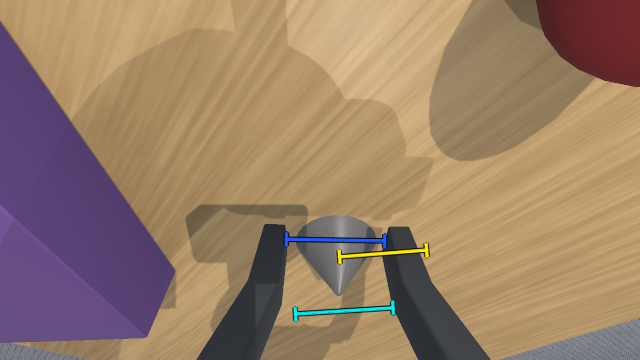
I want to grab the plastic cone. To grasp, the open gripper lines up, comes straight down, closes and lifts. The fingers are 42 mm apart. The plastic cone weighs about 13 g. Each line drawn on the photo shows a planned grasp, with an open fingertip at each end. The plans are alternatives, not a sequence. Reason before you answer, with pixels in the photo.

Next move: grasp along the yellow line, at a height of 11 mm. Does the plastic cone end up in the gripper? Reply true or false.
Open fingertips: (339, 256) and (426, 250)
Way in: a finger hits the plastic cone at (341, 294).
Answer: false

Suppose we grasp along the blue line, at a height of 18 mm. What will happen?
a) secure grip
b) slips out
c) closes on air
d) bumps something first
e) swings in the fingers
Open fingertips: (286, 239) and (384, 240)
Way in: clear.
Between the pads: nothing. They close 6 mm to the side of it.
Answer: c
